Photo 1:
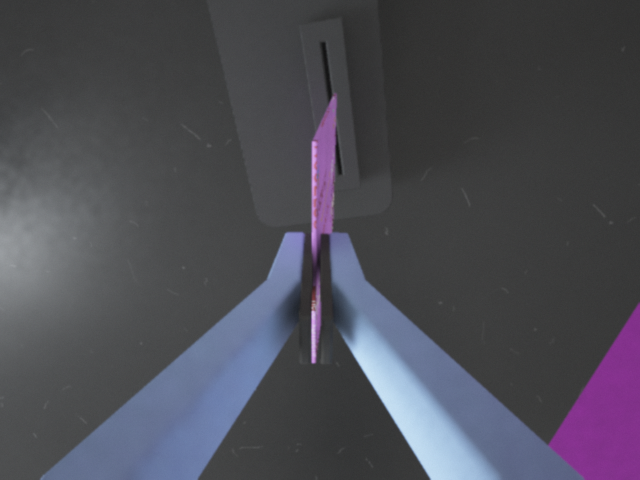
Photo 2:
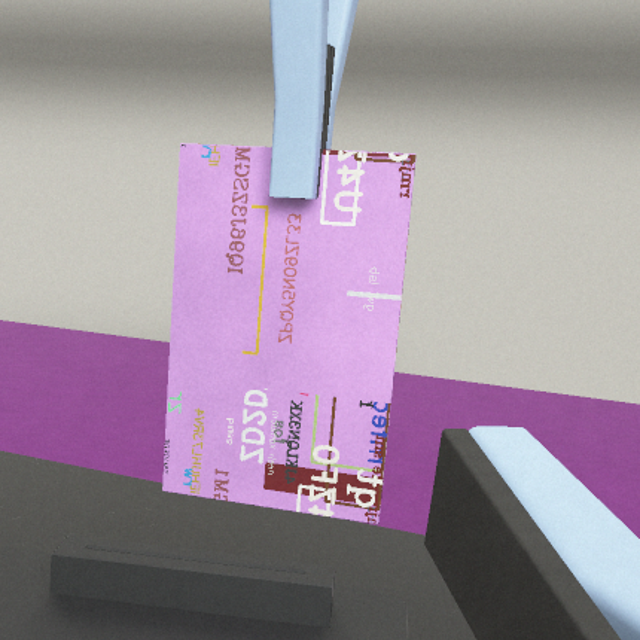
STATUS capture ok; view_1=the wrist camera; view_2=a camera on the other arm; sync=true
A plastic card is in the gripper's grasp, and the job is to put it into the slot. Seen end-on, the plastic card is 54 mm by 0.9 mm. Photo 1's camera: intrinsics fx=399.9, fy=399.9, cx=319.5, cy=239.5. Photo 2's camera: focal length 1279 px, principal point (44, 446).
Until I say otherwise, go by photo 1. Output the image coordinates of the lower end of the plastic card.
(333, 163)

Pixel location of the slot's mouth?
(332, 113)

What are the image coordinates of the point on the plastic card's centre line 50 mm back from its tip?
(325, 207)

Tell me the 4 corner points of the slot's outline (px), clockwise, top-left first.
(321, 43), (325, 43), (342, 173), (338, 174)

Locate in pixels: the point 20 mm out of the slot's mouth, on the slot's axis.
(332, 120)

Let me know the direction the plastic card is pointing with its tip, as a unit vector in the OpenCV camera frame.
[0.08, -0.43, 0.90]

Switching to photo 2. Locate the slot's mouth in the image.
(193, 559)

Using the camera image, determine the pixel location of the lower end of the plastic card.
(267, 507)

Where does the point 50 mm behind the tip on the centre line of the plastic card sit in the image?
(282, 305)

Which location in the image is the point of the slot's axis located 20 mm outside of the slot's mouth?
(198, 482)

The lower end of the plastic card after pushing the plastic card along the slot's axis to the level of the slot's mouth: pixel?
(262, 569)

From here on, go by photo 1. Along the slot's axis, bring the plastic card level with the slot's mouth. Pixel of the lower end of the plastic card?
(333, 154)

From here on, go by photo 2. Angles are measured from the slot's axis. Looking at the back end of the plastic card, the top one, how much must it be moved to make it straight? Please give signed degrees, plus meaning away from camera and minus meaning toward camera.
+3°

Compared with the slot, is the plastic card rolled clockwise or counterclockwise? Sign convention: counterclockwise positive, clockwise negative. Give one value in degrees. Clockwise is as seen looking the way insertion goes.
-9

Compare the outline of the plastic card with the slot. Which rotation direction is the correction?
Counterclockwise

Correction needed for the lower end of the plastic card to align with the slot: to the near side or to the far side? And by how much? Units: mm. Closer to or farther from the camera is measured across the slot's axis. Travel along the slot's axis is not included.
Far side, 3.7 mm

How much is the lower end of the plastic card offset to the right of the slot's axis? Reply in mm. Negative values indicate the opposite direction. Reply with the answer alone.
17.2

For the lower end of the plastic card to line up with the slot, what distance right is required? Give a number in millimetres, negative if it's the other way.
-17.2

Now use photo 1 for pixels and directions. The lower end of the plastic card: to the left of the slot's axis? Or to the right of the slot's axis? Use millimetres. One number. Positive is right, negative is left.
0.7

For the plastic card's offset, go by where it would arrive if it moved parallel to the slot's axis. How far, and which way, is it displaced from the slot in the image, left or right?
0.7 mm right
